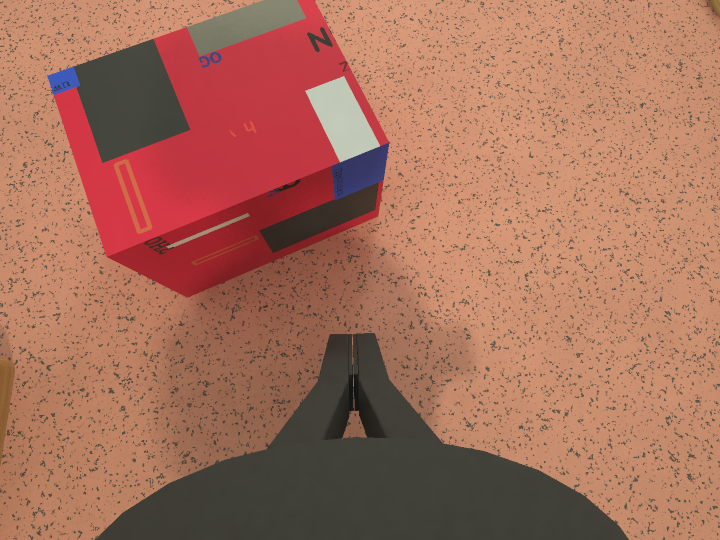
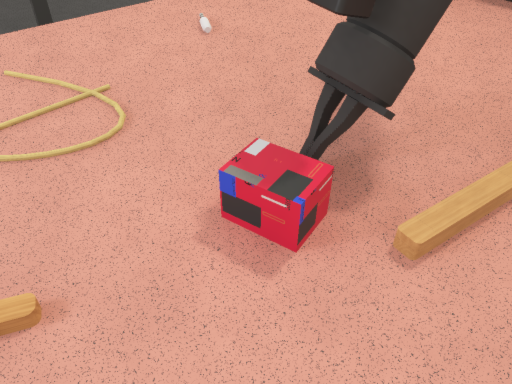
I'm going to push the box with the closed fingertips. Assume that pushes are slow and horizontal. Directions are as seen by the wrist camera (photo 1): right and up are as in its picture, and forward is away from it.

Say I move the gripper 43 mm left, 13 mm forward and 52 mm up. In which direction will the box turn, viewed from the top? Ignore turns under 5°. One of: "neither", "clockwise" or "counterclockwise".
clockwise
